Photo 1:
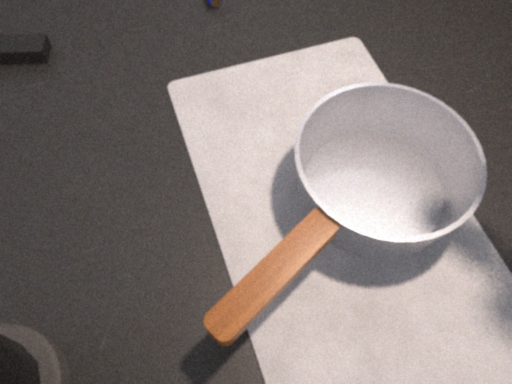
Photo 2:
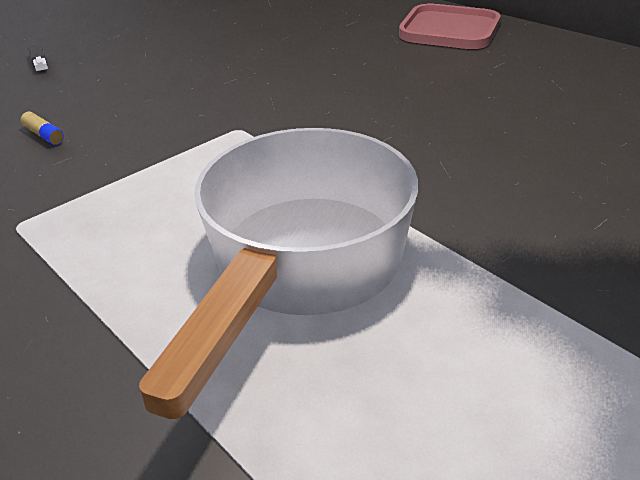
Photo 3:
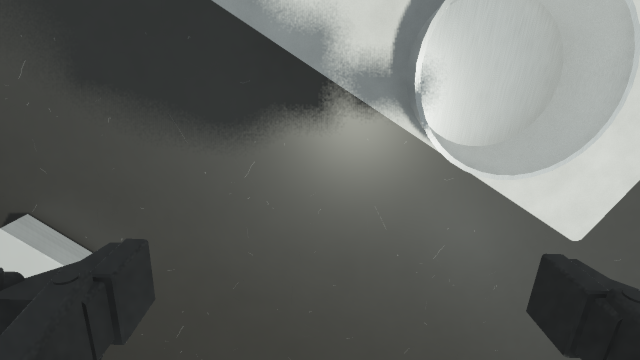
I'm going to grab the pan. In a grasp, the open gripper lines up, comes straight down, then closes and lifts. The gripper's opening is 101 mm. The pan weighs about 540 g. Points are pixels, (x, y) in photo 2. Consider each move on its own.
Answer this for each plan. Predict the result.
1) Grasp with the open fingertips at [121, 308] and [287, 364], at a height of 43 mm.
It swings in the fingers, since they grip too far from its center of mass.
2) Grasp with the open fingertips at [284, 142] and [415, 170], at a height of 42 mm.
It slips out as the fingers close.
